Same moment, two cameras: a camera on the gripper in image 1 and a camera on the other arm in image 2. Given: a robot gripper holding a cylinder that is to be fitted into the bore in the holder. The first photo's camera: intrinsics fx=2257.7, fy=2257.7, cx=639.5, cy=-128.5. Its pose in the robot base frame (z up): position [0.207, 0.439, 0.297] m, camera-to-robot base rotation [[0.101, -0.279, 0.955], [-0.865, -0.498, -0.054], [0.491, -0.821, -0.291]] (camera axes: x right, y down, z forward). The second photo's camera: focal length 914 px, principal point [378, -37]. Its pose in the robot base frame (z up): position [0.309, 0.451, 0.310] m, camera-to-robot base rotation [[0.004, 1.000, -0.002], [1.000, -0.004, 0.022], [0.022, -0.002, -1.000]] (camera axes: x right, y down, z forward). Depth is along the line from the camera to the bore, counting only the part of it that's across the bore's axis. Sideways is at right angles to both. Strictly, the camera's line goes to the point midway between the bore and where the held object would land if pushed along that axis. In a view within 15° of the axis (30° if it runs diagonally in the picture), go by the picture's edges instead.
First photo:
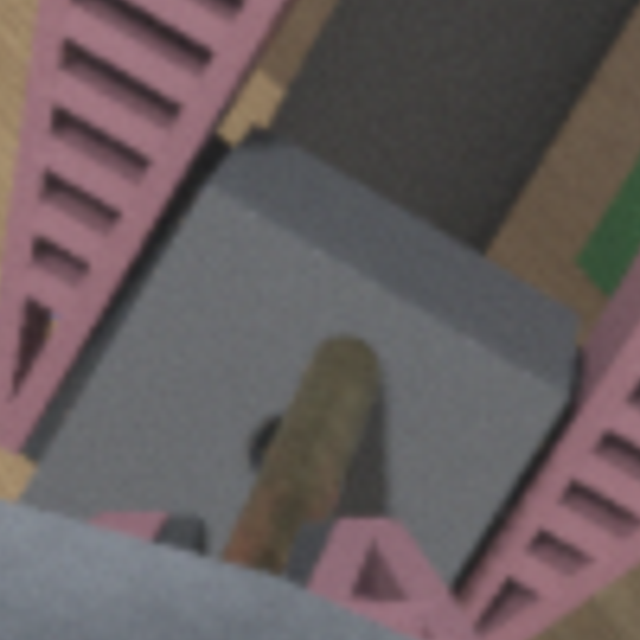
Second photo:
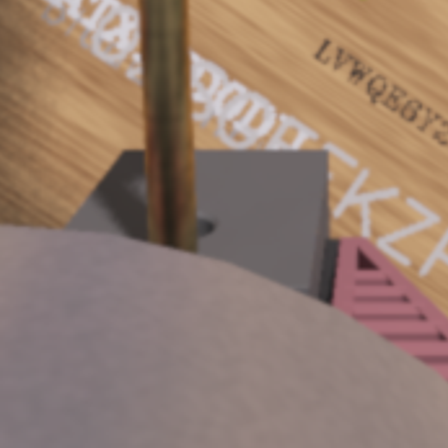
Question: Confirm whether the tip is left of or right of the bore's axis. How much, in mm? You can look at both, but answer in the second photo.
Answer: left, 1.2 mm
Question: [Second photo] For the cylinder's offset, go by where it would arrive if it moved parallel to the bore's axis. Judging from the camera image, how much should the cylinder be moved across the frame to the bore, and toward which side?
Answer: 1.2 mm toward the right
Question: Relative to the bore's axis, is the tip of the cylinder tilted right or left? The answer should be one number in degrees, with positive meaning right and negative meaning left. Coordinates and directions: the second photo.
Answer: 0
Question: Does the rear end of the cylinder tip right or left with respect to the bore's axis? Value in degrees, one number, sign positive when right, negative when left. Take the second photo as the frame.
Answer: 0
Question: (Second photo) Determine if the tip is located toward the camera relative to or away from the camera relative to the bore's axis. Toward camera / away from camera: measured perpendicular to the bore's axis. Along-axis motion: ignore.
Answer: toward
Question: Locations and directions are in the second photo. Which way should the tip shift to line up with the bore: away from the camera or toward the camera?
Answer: away
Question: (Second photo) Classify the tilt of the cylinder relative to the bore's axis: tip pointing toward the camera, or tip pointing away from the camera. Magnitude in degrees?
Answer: 0°
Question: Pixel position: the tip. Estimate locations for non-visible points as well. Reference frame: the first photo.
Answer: [344, 370]
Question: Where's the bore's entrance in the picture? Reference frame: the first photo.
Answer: [295, 463]
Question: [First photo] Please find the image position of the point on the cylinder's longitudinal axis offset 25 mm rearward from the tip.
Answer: [279, 531]
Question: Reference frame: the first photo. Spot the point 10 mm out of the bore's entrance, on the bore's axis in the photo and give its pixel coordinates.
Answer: [268, 527]
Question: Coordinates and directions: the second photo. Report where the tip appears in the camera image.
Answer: [173, 251]
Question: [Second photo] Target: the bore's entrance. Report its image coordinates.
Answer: [184, 225]
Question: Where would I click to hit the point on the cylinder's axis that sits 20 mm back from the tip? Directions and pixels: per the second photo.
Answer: [166, 62]
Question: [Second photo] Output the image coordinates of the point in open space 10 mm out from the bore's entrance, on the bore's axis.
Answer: [181, 139]
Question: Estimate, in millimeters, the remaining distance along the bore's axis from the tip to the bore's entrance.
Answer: 0.8 mm
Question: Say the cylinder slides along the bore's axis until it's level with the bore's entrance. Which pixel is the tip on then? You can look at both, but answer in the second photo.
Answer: [174, 258]
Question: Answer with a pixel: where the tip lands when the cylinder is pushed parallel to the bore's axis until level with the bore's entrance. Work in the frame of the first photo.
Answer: [346, 366]
